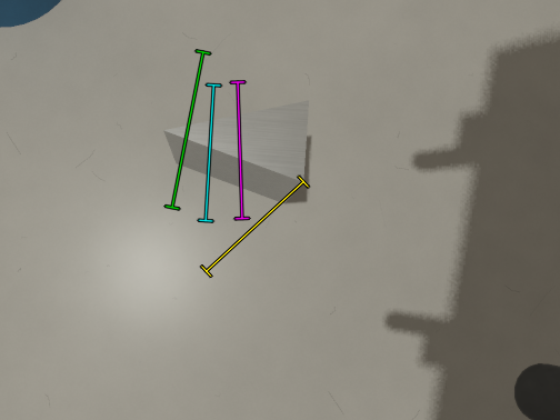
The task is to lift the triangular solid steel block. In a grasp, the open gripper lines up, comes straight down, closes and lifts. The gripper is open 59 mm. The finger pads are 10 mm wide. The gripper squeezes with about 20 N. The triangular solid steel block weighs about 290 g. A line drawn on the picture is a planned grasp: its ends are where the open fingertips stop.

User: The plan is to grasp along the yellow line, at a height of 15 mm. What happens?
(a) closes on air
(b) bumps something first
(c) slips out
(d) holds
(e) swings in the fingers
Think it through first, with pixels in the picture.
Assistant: Open fingertips: (206, 271) and (303, 181)
Way in: clear.
The fingers overlap it by 30 mm from their tips.
They meet a corner or a slope.
That's too steep for friction to hold.
Answer: c
